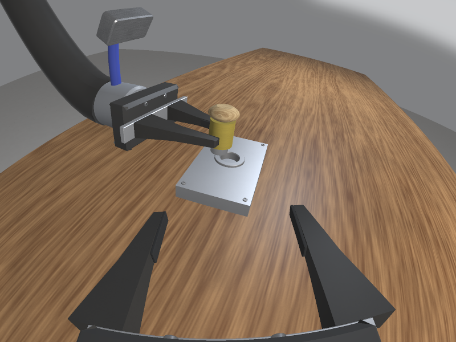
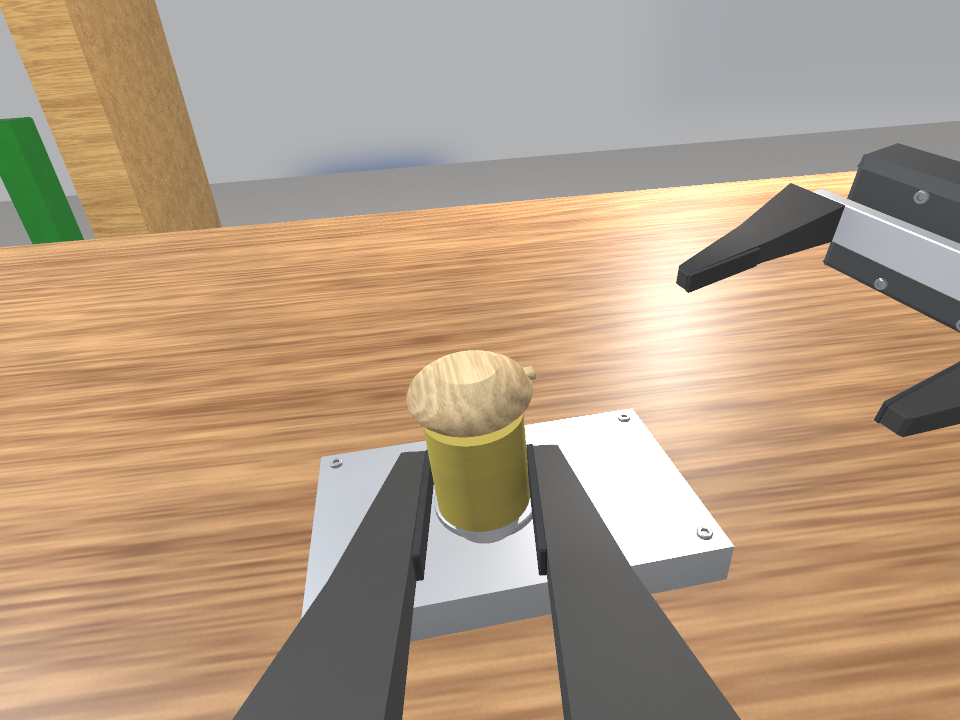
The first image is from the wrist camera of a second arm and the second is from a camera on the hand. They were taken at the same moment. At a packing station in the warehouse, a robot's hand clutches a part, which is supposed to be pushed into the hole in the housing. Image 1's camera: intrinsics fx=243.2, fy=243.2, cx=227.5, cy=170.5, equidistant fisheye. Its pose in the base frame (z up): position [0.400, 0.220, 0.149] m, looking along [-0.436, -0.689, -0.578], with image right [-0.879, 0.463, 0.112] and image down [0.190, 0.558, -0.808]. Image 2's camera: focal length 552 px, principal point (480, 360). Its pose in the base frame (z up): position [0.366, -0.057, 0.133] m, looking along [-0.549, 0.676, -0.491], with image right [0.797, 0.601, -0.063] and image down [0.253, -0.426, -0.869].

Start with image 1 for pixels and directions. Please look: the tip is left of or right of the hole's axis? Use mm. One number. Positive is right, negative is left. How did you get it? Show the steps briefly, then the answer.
Tip at (218, 151), hole at (229, 157)
Gap along the axis ≈ 2.5 mm
Pushed straight in, it lands at (218, 153)
Its miss has a component of 11.4 px left
Scale that way ≈ 0.96 px/mm
Offset = 11.4 / 0.96 = 11.9 mm
Answer: -11.9
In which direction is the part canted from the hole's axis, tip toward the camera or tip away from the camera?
Toward
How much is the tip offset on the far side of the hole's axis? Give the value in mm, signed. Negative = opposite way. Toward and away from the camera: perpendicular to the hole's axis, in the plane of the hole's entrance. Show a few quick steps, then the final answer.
Image 1: tip at (218, 151), hole at (229, 157)
Image 2: tip at (486, 519), hole at (485, 494)
Let g be the gap along the axis, d the offset away from image 1's camera, and s the offset to the right in image 1
s ≈ -11.9 mm
In image 1 it looks 4.4 mm out along the axis: 0.85 g + 0.53 d + 0.01 s = 4.4
In image 2 it looks -0.3 mm across the axis (right is positive): -0.94 d - 0.34 s = -0.3
Solving: g = 2.4 mm, d = 4.6 mm
Answer: 4.6
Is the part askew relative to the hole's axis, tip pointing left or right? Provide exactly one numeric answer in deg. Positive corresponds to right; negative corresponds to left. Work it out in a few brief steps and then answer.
Tip at (218, 151)
30 mm back along its center line: (222, 124)
If it were straight, that would be at (221, 125)
The difference has a component of 0.5 px right
At about 1.02 px/mm, that's 0.5 / 1.02 = 0.5 mm
Its top leans asin(0.5 / 30) = 1° that way, so its tip points left
Answer: -1
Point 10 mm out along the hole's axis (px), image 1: (230, 148)
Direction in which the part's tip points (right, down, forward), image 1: [-0.13, 0.83, 0.55]
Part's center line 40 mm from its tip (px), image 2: (470, 400)
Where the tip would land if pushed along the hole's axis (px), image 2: (487, 525)
